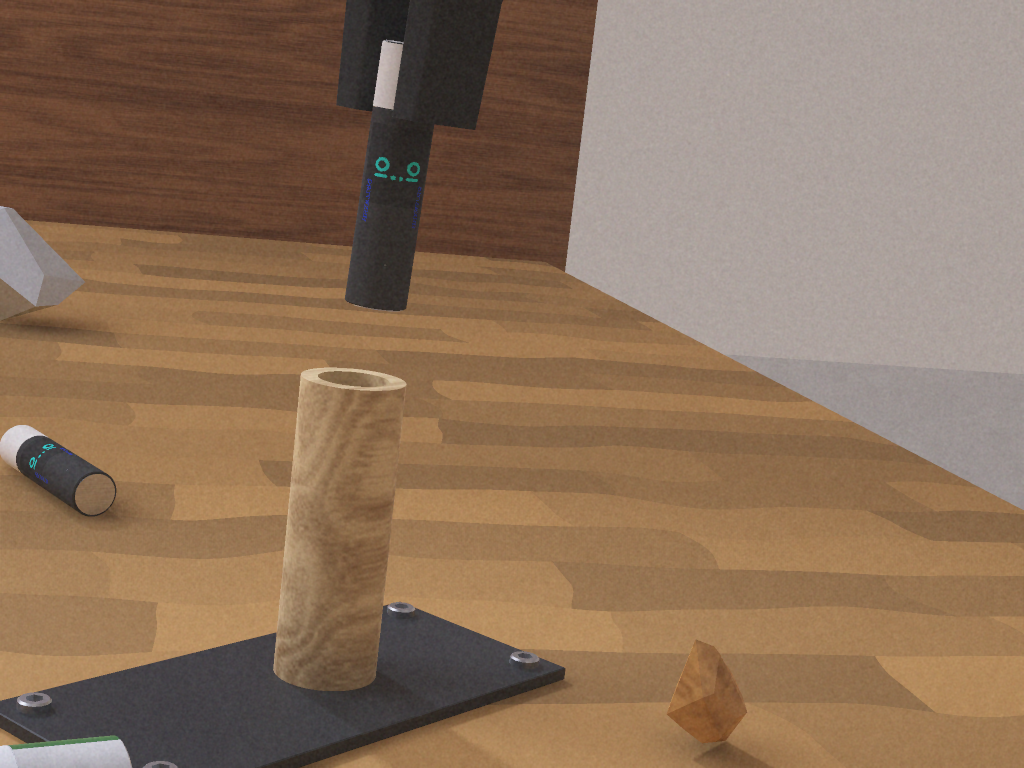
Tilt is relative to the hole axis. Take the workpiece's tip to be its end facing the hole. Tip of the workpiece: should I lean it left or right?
Right.

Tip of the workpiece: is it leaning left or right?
Left.

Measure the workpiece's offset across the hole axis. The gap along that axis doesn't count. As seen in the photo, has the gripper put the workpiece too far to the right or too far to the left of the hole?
It has put it too far to the right.

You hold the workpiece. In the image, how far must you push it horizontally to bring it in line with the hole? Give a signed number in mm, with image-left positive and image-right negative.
+2.4 mm

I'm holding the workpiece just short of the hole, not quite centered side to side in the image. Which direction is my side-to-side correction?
Leftward.
